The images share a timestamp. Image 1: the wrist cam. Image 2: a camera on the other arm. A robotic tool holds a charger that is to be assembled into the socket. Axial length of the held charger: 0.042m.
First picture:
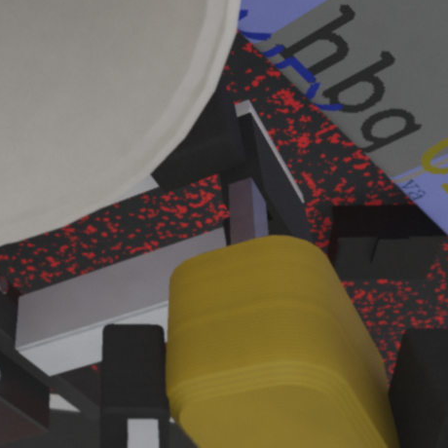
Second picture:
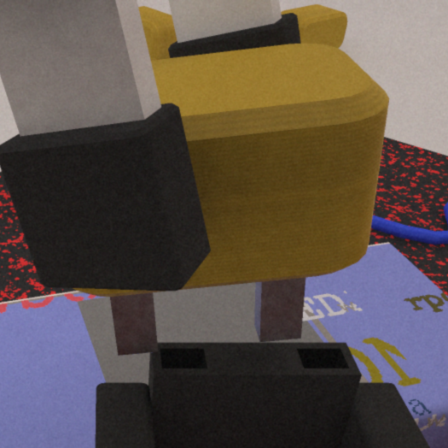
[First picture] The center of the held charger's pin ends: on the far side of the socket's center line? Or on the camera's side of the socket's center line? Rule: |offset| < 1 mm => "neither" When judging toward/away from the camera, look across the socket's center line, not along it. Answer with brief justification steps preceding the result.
The first picture: leading end at (271, 232), socket at (275, 245)
The second picture: leading end at (207, 340), socket at (252, 358)
Let g be the gap along the axis, d the offset away from the first picture's camera, and s the offset to the right in the first picture
s ≈ -0.3 mm
In the first picture it looks -2.4 mm out along the axis: 0.81 g + 0.58 d = -2.4
In the second picture it looks -7.4 mm across the axis (right is positive): 1.0 d - 0.05 s = -7.4
Solving: g = 2.3 mm, d = -7.4 mm
Answer: camera's side
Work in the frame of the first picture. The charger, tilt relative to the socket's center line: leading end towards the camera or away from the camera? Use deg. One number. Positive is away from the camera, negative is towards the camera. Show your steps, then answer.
If it were straight, the charger would be seen about 53° from end-on
It's seen about 47° from end-on
Its back end leans 53 - 47 = 6° towards the camera, so its leading end points away from the camera
Answer: 6
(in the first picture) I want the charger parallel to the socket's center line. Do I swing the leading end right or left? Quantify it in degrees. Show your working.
Leading end at (271, 232)
30 mm back along its center line: (285, 383)
If it were straight, that would be at (299, 392)
The difference has a component of 11.8 px left
At about 6.93 px/mm, that's 11.8 / 6.93 = 1.7 mm
Its back end leans asin(1.7 / 30) = 3° that way, so its leading end points right
Answer: left, 3°
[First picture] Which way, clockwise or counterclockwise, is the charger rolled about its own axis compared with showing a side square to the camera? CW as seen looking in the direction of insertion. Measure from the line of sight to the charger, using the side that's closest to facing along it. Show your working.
Across its leading end, its midline runs from (260, 235) to (282, 229)
Square to the camera, that would run from (259, 232) to (282, 231)
So it's rolled about 18° counterclockwise
Answer: counterclockwise
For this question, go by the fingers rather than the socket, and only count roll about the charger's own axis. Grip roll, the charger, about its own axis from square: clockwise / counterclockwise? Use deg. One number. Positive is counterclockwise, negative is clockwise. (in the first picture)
29
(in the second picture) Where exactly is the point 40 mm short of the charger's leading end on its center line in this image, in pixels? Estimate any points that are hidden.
(199, 98)
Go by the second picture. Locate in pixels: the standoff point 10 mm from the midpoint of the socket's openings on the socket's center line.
(261, 307)
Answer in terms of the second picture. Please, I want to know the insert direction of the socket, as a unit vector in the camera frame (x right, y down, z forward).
[0.00, 0.84, 0.54]
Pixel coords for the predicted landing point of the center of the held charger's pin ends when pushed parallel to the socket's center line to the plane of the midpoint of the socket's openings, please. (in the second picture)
(205, 351)
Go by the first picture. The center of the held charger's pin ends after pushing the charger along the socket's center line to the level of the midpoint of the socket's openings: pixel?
(269, 221)
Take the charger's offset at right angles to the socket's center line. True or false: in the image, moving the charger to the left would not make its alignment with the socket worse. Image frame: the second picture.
False
